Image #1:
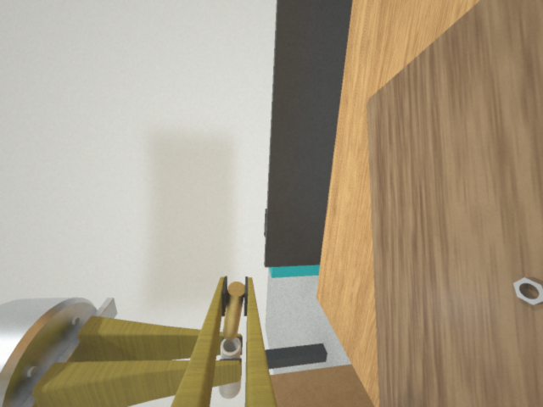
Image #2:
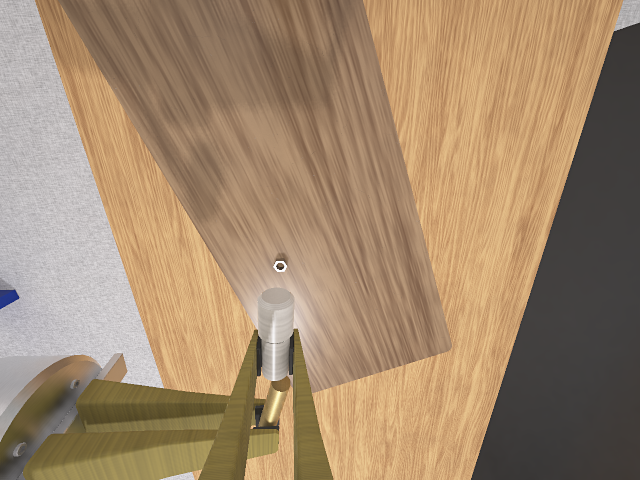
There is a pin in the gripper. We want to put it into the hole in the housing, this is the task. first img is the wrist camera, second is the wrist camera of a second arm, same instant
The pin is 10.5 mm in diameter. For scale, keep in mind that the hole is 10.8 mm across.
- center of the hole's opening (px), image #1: (230, 344)
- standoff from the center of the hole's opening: 8.2 mm
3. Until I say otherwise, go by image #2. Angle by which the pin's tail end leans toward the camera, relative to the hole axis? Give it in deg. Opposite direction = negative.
-5
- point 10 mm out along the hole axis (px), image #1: (231, 334)
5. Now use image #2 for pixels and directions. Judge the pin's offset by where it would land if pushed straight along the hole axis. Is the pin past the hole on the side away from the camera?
No
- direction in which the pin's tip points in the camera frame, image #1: [-0.18, 0.84, 0.51]
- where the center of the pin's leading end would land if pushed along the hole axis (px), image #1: (229, 340)
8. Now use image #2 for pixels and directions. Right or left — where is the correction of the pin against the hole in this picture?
Left
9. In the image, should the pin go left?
Yes
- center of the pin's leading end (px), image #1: (230, 332)
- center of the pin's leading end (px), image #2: (281, 382)
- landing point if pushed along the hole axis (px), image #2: (281, 371)
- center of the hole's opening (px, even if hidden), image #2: (275, 369)
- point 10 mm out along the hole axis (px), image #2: (275, 383)
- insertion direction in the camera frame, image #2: [0.07, -0.92, -0.38]
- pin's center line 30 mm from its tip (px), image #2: (270, 415)
